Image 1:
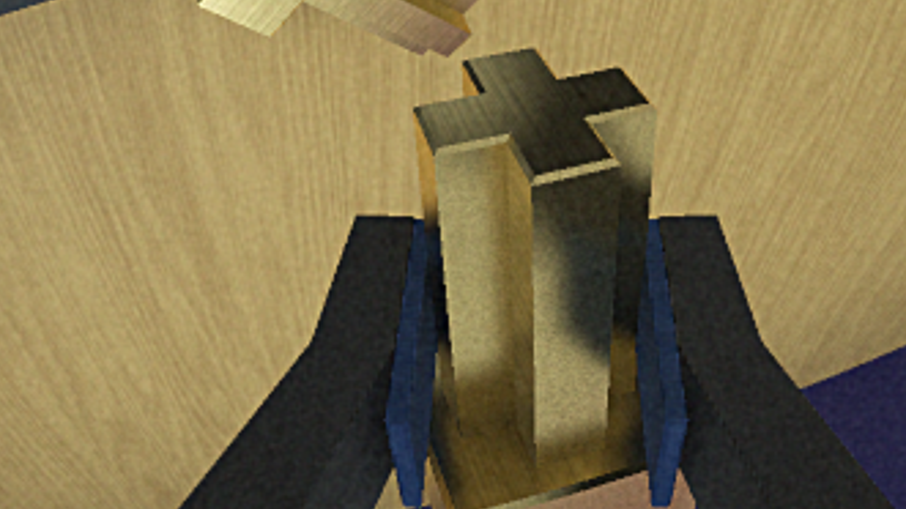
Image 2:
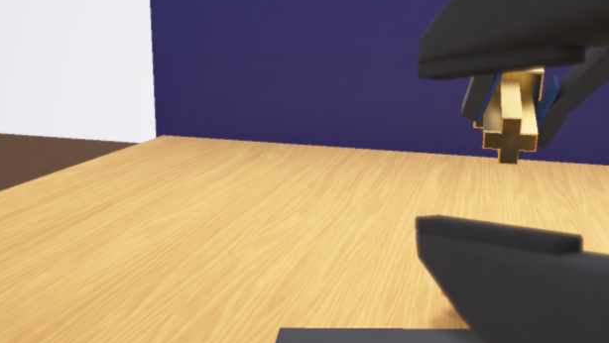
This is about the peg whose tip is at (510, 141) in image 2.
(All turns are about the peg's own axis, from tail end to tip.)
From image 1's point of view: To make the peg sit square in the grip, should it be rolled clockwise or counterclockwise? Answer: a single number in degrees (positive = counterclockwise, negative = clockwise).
-20
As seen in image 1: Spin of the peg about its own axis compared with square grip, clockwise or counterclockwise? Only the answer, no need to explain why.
counterclockwise
